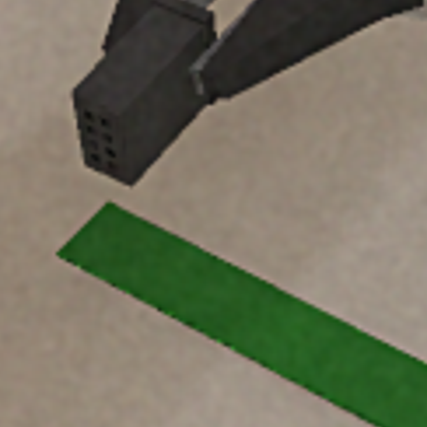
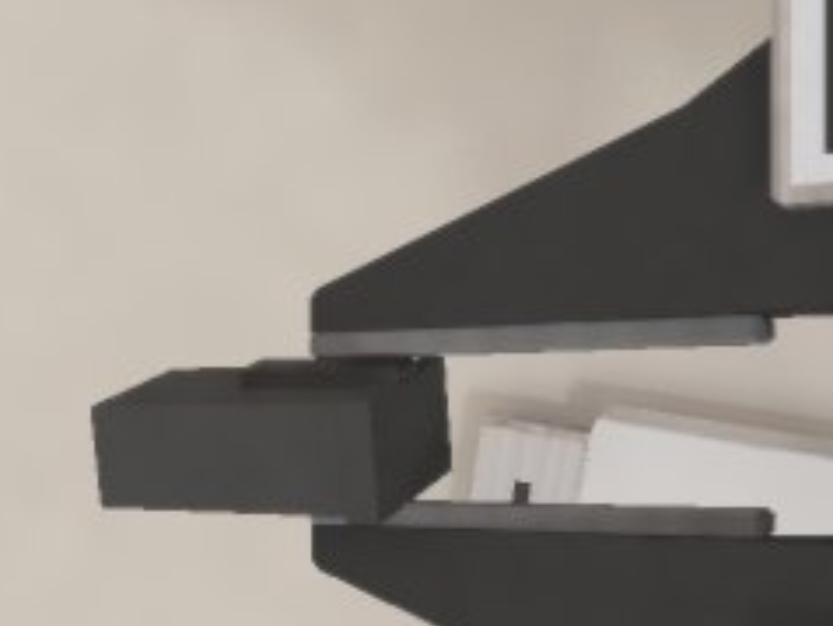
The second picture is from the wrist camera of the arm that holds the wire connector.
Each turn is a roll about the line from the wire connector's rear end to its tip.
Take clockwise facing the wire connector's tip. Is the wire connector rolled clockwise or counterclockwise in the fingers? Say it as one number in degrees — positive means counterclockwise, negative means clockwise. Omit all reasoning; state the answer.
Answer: -13
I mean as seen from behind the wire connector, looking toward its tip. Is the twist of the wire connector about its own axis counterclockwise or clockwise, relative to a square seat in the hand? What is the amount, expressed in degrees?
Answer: Counterclockwise, 13 degrees
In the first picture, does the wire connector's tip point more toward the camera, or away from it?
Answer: Toward
